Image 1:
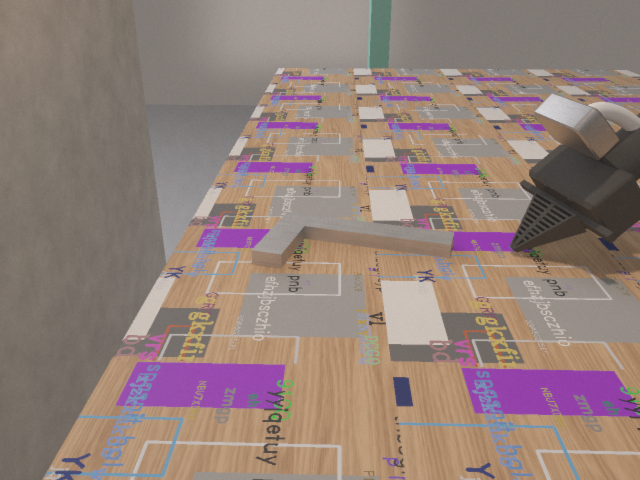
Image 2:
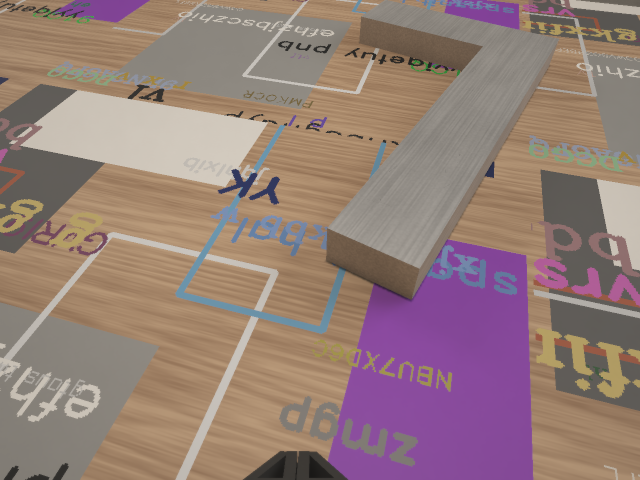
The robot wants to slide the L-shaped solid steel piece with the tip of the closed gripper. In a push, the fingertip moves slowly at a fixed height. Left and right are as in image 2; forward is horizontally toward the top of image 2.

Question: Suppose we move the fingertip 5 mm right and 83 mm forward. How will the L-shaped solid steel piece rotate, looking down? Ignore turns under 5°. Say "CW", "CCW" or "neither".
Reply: CW

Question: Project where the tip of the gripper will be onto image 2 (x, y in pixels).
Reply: (323, 190)

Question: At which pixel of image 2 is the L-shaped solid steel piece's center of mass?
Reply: (454, 94)

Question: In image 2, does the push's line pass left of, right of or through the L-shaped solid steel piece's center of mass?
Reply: Left of it
